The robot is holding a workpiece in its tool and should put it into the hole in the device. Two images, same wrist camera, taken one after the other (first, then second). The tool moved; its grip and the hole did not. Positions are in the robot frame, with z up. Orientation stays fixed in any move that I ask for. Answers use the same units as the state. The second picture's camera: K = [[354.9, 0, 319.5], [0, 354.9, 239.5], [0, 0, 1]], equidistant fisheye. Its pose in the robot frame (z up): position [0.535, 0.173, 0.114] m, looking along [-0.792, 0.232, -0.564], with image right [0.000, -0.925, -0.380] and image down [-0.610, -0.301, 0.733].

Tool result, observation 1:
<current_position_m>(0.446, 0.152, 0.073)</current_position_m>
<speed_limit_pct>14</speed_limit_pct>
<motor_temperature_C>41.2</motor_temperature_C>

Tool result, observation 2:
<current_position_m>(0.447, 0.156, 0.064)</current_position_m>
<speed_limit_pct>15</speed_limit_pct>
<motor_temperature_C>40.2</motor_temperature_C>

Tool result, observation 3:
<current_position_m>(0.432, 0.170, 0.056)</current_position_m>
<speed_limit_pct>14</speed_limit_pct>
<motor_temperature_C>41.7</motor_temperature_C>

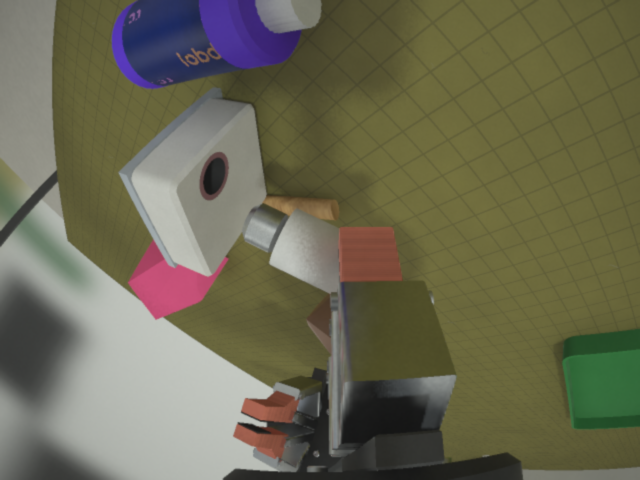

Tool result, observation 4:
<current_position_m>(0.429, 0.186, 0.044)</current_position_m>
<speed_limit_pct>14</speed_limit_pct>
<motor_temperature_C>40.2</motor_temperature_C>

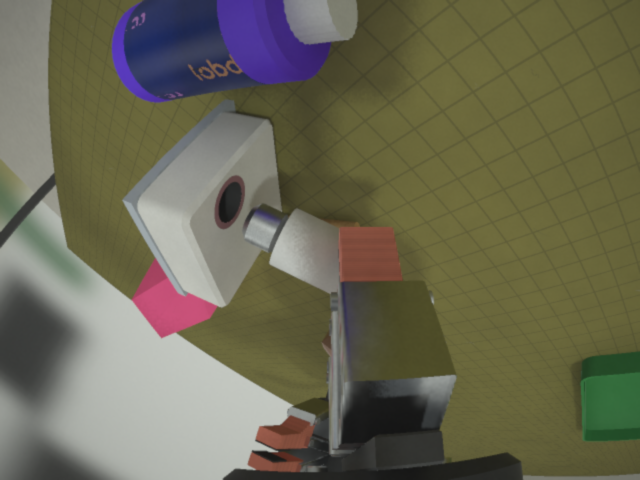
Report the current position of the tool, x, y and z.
(0.429, 0.186, 0.044)
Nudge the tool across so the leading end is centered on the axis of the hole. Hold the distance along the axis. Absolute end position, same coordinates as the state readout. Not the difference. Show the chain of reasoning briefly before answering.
Now at (0.429, 0.186, 0.044)
Move by (0.002, 0.000, -0.004)
x: 0.429 + 0.002 = 0.431
y: 0.186 + 0.000 = 0.186
z: 0.044 - 0.004 = 0.040
So: (0.431, 0.186, 0.040)
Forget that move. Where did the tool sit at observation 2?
(0.447, 0.156, 0.064)
